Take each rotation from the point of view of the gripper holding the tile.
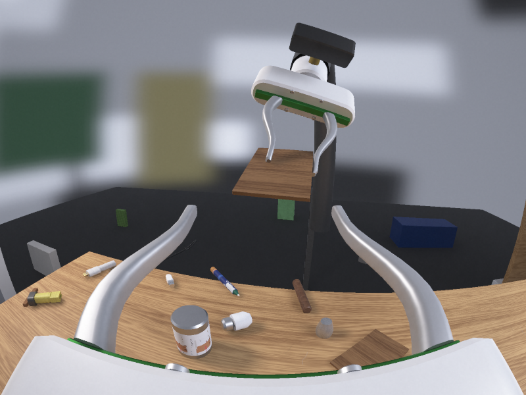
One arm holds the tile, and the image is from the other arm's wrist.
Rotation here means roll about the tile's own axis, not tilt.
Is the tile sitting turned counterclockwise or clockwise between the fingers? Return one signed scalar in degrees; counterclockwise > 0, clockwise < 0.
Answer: -15.5
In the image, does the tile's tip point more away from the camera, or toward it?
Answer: toward
